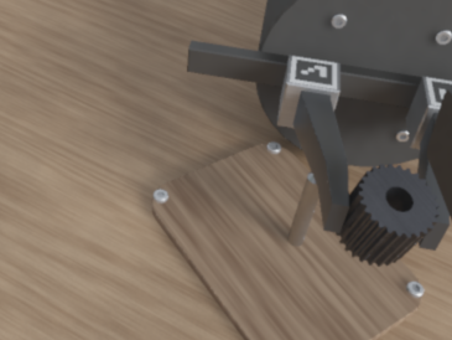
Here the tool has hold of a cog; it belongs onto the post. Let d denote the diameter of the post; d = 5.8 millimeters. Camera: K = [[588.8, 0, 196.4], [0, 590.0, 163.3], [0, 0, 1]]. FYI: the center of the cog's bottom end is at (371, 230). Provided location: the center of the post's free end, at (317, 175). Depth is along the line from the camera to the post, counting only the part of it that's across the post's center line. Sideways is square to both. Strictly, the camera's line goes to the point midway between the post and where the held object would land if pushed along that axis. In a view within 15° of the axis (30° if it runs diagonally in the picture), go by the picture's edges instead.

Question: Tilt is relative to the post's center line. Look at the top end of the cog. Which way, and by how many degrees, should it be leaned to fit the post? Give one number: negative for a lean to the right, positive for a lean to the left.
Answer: +8°
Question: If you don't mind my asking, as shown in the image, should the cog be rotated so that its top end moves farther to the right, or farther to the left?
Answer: Its top end should move 8° farther to the left.
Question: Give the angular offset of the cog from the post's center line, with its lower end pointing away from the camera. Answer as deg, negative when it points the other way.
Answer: 9
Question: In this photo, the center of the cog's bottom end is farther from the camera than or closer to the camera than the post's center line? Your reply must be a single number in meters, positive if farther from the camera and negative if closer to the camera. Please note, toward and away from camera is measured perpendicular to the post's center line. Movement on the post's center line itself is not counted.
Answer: -0.0160
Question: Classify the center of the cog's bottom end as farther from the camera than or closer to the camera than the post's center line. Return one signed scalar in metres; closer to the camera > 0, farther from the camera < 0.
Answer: 0.0160
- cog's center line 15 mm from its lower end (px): (393, 205)
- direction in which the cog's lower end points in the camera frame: [-0.15, 0.53, 0.83]
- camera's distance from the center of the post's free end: 18.9 cm
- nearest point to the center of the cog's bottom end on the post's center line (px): (319, 169)
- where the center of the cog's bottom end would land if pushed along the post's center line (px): (368, 236)
